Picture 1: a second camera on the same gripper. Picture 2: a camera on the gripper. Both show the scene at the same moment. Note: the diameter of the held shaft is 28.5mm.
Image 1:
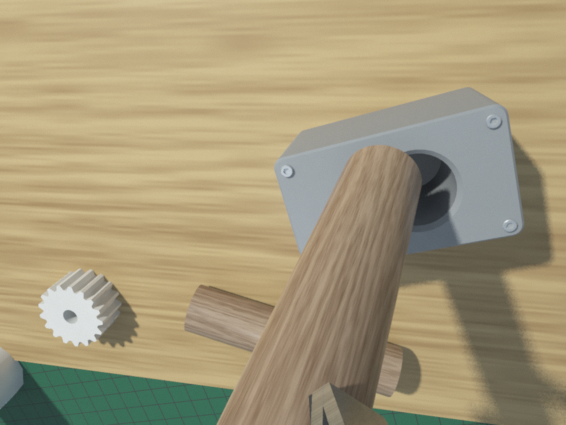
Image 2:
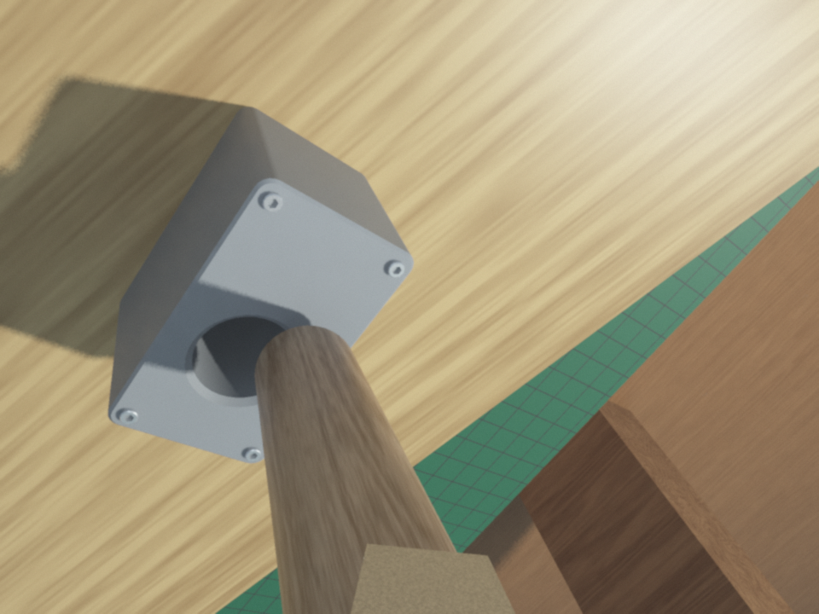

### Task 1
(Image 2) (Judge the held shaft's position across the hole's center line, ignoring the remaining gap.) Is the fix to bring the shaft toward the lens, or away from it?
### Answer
Away from the lens, 1.3 mm.
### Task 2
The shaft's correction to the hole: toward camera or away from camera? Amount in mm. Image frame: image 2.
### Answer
Away from camera, 1.3 mm.
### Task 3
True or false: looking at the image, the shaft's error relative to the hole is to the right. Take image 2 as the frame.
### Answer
True
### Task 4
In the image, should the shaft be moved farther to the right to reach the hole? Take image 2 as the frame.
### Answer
No
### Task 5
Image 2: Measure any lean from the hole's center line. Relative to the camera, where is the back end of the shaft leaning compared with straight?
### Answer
Toward the camera
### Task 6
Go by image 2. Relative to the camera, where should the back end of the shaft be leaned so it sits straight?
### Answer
Away from the camera
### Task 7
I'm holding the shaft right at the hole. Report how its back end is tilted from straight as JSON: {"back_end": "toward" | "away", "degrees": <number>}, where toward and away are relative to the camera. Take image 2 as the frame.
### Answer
{"back_end": "toward", "degrees": 17}
